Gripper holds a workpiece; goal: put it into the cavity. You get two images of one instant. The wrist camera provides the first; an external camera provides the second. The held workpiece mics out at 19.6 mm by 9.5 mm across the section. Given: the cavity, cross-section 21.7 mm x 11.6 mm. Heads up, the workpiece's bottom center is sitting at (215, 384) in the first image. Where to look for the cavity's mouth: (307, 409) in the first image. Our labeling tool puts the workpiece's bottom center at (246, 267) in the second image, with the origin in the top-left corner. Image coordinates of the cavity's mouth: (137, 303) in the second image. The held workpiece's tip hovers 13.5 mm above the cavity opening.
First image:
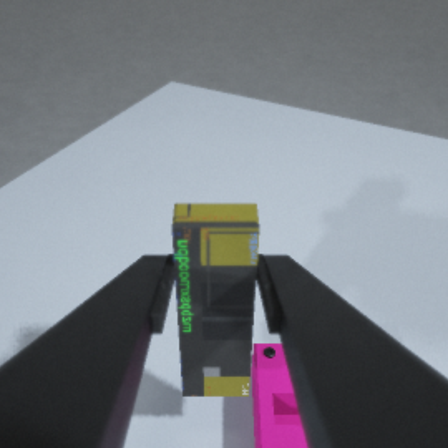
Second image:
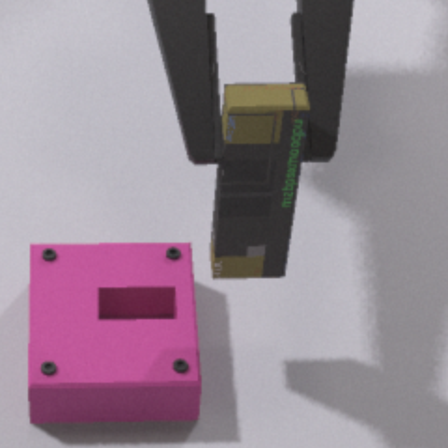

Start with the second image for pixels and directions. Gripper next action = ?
Shift the workpiece 29.1 mm left and 4.5 mm toward the camera. Then guide it straight in.

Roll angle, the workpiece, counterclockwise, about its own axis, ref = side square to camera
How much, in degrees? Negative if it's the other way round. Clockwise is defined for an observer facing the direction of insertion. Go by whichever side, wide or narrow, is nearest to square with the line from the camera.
11
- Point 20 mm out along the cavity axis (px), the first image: (314, 369)
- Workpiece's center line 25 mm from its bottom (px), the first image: (215, 328)
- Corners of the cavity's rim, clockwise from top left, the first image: (272, 393), (338, 394), (344, 426), (274, 424)
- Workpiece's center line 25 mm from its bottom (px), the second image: (254, 204)
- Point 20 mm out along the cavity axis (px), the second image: (138, 255)
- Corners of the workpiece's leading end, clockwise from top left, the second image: (212, 256), (278, 255), (281, 277), (215, 279)
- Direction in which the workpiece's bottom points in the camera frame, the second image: [-0.05, 0.64, 0.77]
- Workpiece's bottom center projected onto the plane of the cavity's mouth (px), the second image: (243, 298)
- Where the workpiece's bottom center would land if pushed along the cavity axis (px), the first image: (215, 410)

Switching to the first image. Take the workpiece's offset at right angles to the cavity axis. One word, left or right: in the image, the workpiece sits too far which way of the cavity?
left
